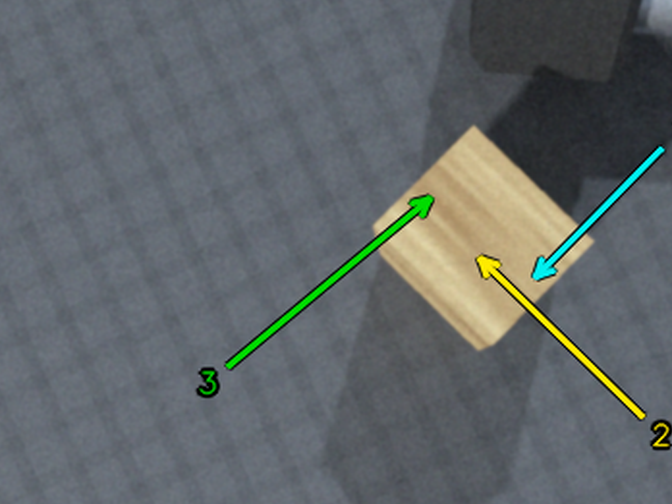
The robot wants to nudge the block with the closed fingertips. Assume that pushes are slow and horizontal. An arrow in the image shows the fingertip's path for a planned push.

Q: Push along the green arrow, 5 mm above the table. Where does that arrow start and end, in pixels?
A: From (229, 365) to (429, 199)

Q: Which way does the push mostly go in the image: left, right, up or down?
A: right

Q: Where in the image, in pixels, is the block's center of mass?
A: (476, 248)

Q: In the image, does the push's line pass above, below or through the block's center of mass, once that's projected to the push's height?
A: Above it

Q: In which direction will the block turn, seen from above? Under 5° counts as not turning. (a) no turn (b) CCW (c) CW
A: c
